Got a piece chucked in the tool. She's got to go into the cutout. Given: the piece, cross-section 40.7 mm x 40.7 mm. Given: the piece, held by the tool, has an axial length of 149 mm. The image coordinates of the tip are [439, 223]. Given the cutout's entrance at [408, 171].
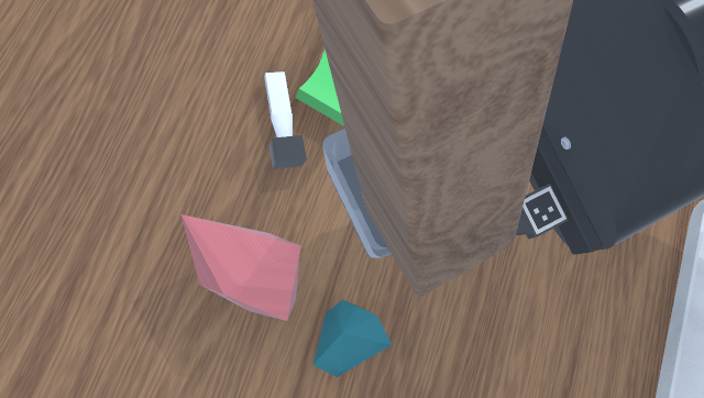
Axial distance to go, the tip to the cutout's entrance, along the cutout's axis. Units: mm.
Hard to tell from nearly end-on: about 2 to 30 mm. A look from the side would settle it.
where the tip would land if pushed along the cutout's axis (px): [434, 225]
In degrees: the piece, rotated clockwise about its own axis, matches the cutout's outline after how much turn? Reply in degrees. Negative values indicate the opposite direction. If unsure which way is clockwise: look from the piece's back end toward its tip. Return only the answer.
3
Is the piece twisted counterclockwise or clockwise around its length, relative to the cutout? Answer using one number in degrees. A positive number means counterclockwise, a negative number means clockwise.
3
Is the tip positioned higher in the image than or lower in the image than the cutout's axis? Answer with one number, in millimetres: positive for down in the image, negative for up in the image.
20.8
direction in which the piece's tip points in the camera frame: [0.00, 0.45, 0.89]
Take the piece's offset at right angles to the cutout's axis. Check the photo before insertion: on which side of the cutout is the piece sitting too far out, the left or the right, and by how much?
The right, 10.0 mm
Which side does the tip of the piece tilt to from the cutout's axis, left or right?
right
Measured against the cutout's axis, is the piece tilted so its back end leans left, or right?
left
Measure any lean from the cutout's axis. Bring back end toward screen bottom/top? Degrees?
Toward screen bottom, 19°
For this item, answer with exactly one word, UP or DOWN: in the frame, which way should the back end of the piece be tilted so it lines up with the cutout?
DOWN
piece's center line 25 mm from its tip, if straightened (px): [449, 219]
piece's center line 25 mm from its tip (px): [438, 195]
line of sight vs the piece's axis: 22°
